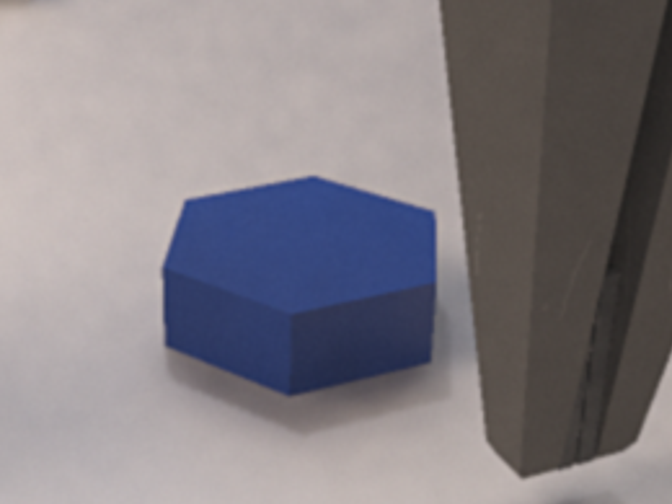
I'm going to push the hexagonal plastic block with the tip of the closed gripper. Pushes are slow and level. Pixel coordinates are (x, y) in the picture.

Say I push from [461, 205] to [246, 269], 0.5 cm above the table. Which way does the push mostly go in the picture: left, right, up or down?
left

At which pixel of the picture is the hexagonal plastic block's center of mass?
[302, 277]

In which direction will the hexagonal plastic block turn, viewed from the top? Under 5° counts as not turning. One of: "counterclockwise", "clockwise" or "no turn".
counterclockwise
